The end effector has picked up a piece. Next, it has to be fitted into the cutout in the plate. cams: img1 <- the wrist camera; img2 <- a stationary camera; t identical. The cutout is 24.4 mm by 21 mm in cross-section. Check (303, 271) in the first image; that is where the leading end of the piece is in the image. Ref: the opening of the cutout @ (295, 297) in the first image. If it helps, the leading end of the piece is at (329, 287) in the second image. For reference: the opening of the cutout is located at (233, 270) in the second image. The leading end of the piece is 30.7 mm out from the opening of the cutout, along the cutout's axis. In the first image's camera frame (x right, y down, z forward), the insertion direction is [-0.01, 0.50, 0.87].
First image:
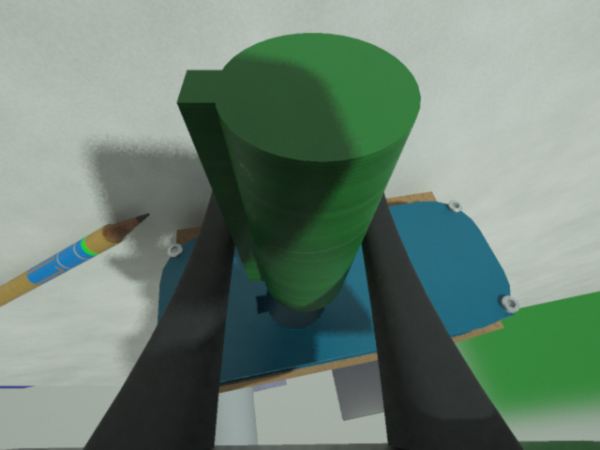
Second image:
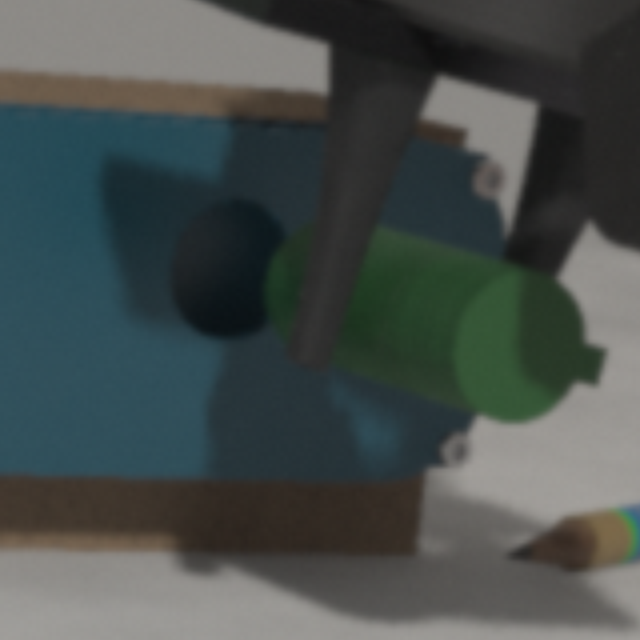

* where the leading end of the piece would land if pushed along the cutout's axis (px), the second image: (225, 255)
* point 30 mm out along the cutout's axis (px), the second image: (335, 303)
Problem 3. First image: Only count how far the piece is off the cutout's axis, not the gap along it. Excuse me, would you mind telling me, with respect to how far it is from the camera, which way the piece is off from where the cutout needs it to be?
Too near the camera
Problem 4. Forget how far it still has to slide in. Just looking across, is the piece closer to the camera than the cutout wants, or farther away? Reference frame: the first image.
closer
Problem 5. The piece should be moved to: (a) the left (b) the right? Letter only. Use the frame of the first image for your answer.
a
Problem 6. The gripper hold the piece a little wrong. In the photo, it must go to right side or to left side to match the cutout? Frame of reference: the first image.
Left side
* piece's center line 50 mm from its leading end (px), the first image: (316, 93)
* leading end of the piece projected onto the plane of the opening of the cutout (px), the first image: (301, 303)
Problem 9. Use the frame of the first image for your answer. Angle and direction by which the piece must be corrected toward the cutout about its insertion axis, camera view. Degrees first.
10° counterclockwise
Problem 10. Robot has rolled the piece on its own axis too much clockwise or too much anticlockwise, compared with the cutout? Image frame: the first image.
clockwise
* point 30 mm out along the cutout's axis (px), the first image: (295, 265)
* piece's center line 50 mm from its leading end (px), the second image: (517, 346)
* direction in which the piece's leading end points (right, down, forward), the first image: [-0.01, 0.50, 0.87]
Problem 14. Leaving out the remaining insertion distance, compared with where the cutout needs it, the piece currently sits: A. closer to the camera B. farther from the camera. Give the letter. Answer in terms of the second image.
A
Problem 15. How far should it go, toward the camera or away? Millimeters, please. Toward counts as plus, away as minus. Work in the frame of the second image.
-2.1 mm
